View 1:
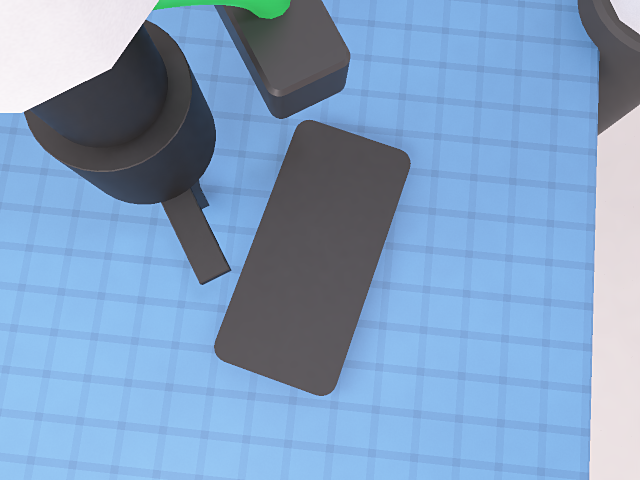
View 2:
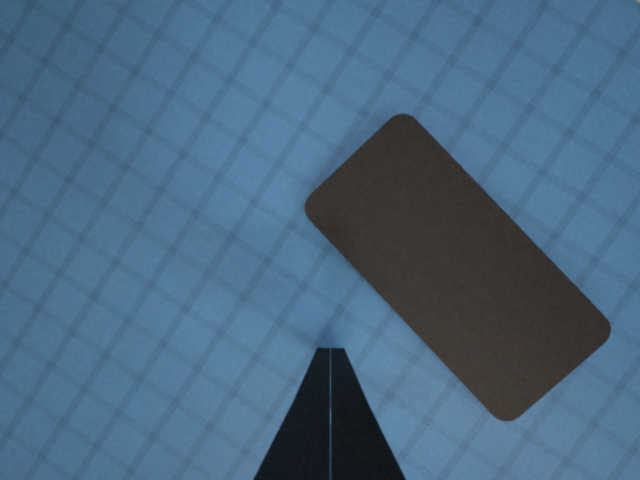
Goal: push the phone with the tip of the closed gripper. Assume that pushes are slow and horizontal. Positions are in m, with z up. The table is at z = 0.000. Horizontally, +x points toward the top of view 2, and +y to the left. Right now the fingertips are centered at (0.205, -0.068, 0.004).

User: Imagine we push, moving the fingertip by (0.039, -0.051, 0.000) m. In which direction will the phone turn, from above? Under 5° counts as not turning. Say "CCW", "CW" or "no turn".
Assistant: no turn
